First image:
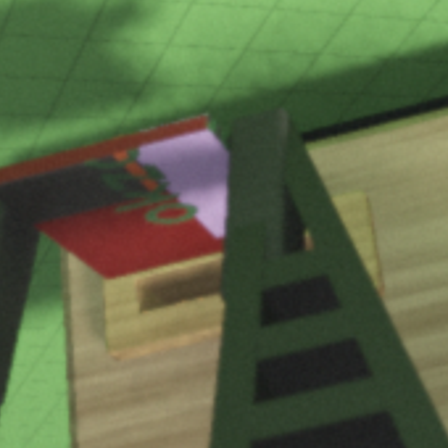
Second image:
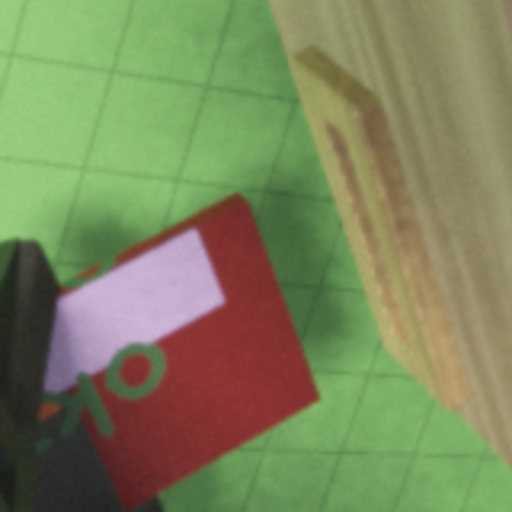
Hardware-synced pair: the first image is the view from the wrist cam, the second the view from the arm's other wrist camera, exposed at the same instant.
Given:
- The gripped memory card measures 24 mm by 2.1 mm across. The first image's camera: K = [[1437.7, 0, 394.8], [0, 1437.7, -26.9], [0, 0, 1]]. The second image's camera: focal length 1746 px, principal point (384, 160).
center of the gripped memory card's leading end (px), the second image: (282, 298)
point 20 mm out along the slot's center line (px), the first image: (180, 219)
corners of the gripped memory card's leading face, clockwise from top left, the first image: (106, 264), (296, 217), (299, 234), (107, 281)
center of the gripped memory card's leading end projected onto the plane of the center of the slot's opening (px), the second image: (372, 249)
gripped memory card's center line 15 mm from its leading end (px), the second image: (135, 379)
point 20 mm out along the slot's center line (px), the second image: (178, 345)
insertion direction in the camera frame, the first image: [0.22, 0.47, 0.85]
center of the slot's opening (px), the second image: (369, 240)
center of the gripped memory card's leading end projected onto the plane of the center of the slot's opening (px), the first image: (227, 273)
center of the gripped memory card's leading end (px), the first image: (201, 249)
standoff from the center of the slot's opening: 9.7 mm
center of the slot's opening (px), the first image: (235, 271)
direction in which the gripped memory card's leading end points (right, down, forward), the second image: [0.85, -0.45, 0.27]
